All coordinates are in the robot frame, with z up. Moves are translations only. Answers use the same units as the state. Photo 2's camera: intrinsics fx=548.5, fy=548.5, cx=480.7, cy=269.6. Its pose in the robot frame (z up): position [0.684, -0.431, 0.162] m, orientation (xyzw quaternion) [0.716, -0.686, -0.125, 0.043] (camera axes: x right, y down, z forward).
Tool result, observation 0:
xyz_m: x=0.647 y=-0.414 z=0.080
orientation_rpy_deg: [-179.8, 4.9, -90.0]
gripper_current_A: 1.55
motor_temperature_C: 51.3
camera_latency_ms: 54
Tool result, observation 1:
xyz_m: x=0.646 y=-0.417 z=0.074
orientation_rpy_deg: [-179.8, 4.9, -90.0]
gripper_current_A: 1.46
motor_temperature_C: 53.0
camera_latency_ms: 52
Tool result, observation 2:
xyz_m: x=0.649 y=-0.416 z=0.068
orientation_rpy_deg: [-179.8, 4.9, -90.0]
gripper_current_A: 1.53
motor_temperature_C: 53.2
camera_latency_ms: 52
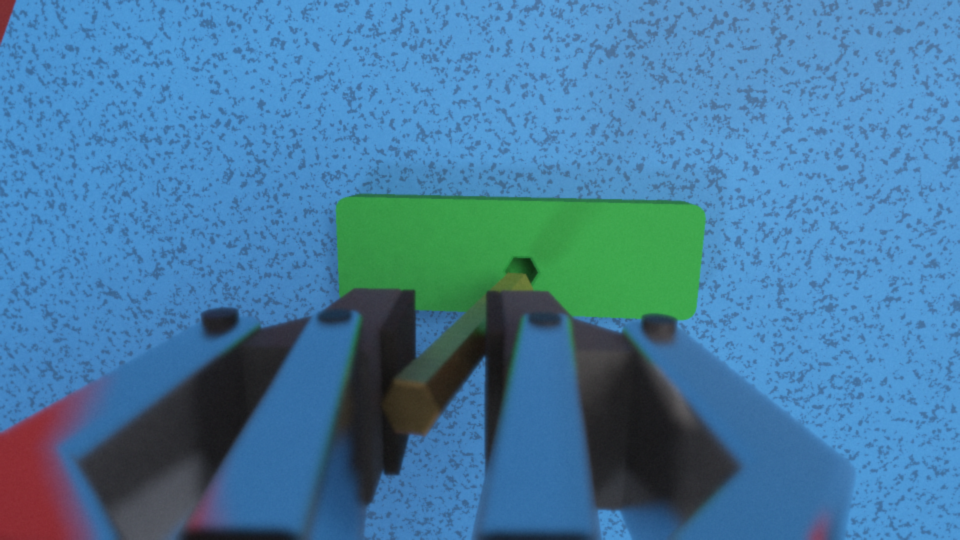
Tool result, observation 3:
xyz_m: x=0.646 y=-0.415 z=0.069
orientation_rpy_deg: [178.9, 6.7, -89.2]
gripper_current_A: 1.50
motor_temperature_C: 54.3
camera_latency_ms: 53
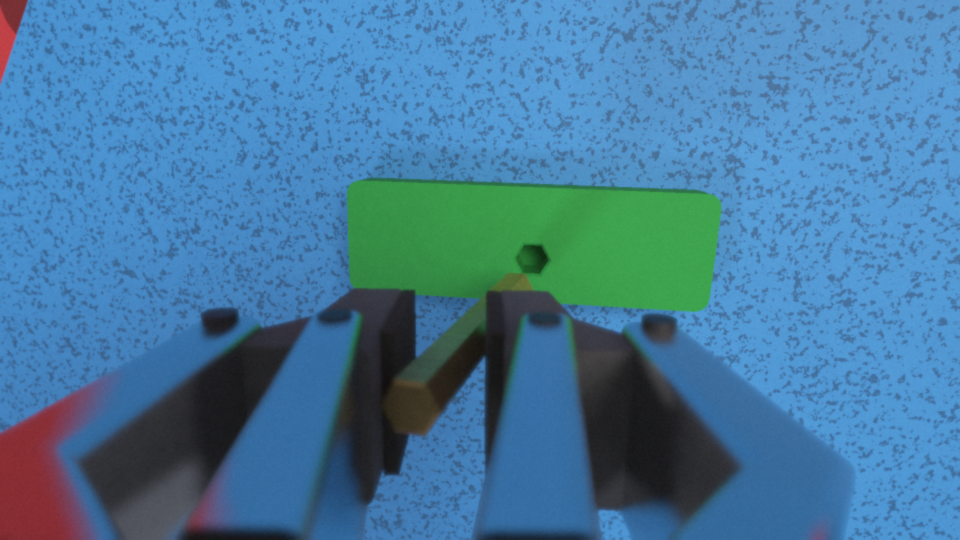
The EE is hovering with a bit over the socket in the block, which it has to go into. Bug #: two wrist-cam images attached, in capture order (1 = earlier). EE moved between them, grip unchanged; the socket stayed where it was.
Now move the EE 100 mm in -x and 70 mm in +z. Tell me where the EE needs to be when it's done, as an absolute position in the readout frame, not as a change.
x=0.546 y=-0.415 z=0.139
